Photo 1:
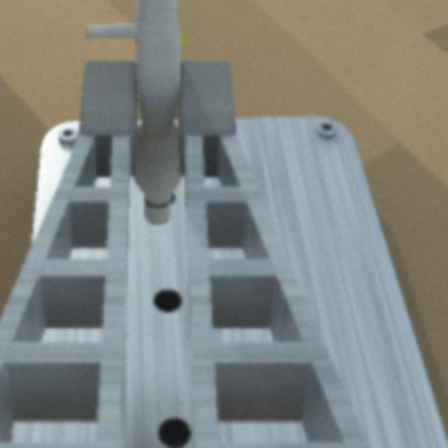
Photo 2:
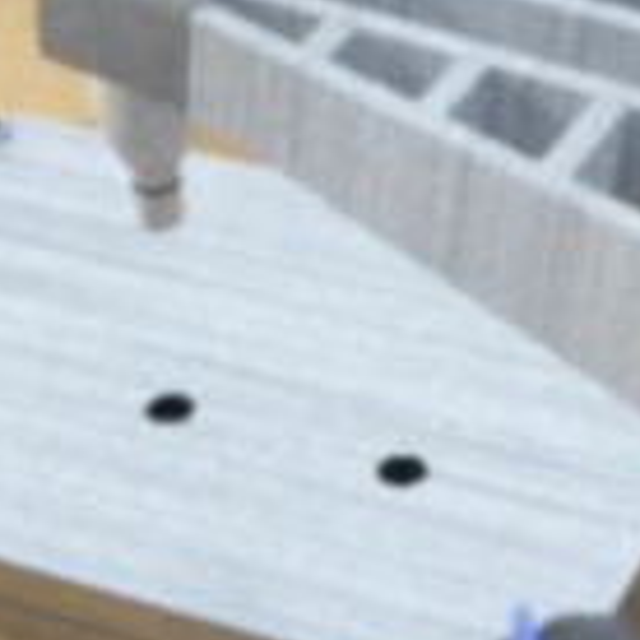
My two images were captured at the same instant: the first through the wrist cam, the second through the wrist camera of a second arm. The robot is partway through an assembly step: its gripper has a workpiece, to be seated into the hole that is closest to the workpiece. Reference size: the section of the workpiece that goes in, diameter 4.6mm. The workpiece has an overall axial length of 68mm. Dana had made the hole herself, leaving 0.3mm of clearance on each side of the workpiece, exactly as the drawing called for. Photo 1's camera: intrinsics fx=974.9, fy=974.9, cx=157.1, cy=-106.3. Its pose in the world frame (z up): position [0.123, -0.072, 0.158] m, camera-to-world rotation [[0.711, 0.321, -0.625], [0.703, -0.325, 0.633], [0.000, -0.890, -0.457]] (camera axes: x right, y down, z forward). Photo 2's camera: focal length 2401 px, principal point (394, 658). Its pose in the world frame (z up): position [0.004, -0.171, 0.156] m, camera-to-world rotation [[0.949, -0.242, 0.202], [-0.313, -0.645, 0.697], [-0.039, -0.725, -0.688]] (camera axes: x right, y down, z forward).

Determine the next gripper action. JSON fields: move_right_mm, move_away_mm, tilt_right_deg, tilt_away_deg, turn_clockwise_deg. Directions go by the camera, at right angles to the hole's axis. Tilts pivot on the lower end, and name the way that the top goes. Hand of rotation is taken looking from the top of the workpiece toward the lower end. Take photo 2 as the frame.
{"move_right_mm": -1.4, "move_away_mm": 3.2, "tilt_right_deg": 0, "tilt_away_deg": 0, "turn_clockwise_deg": 0}
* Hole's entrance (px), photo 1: (167, 300)
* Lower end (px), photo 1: (157, 215)
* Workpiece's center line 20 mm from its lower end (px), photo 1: (157, 122)
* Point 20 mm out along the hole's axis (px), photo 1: (168, 219)
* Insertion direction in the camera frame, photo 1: [0.00, 0.89, 0.46]
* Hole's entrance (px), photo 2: (170, 408)
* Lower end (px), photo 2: (161, 218)
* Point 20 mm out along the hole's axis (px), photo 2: (148, 238)
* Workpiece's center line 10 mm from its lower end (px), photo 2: (149, 122)
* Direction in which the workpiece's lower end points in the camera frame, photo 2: [0.04, 0.72, 0.69]
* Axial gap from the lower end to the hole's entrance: 24 mm
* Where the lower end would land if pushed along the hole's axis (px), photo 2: (187, 427)
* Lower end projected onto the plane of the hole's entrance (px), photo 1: (157, 314)

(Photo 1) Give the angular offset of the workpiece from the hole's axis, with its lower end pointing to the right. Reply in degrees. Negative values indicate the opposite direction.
0

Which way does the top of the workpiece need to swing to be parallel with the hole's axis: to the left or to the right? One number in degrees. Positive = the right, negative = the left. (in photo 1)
0
